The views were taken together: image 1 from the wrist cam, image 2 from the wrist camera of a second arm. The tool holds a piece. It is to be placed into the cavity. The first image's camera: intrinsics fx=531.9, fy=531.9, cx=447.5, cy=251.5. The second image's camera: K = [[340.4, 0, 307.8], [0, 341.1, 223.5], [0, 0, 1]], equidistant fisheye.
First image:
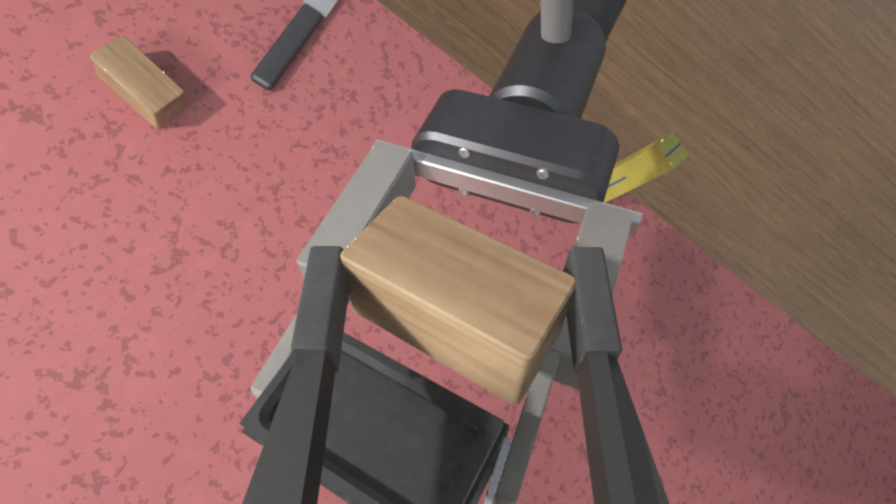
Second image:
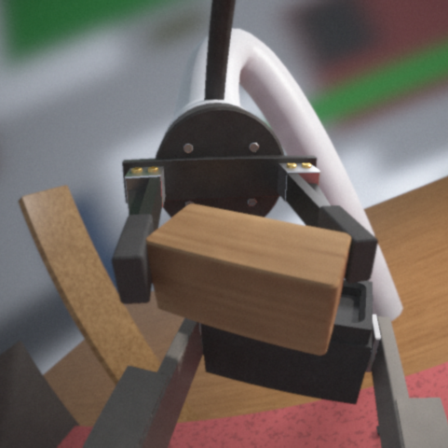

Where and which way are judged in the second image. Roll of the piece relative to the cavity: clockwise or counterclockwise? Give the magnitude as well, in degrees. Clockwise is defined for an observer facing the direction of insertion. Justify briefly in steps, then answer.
Across its leading end, its midline runs from (178, 285) to (331, 325)
Matched to the cavity, that would run from (176, 287) to (331, 322)
So it's rolled about 3° clockwise
Final answer: 3° clockwise
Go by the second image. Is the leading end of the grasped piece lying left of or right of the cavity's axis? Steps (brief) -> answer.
Leading end at (249, 305), cavity at (294, 290)
Gap along the axis ≈ 11.6 mm
Pushed straight in, it lands at (249, 334)
Its miss has a component of 42.8 px left
Scale that way ≈ 2.67 px/mm
Offset = 42.8 / 2.67 = 16.0 mm
Final answer: Left
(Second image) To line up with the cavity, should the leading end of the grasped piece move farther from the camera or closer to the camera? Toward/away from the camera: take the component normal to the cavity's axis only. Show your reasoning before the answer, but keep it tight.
The second image: leading end at (249, 305), cavity at (294, 290)
The first image: leading end at (454, 321), cavity at (370, 421)
Let g be the gap along the axis, d the offset away from the second image's camera, and s the offset to the right in the second image
s ≈ -16.0 mm
In the second image it looks -6.4 mm out along the axis: 0.86 g + 0.51 d + 0.03 s = -6.4
In the first image it looks 34.3 mm across the axis (right is positive): -0.8 d - 0.6 s = 34.3
Solving: g = 11.4 mm, d = -30.9 mm
Final answer: Farther
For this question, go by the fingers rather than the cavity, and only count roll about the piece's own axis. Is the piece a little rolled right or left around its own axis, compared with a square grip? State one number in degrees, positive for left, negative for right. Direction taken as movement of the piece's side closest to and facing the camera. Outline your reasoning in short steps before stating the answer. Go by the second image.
Across its leading end, its midline runs from (178, 285) to (331, 325)
Square in the fingers, that would run from (166, 314) to (327, 295)
So it's rolled about 32° left
Final answer: 32
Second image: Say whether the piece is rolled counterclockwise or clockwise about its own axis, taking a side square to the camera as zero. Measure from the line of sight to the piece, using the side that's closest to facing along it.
Clockwise
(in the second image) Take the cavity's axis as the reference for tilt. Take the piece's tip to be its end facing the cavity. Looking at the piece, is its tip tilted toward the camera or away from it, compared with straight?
away
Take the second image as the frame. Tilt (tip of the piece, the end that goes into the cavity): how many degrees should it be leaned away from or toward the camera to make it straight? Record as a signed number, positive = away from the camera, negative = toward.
-8°
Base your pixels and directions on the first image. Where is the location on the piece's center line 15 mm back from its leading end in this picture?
(455, 290)
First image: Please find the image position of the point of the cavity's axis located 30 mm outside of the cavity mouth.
(348, 388)
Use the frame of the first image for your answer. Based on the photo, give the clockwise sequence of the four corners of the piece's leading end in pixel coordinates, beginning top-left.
(404, 252), (558, 332), (516, 405), (353, 310)
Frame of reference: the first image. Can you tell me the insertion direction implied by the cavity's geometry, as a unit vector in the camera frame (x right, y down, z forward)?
[0.04, 0.53, 0.85]
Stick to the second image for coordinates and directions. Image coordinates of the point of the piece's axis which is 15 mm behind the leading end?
(248, 267)
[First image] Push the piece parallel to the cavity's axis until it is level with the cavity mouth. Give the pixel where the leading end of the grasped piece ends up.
(455, 337)
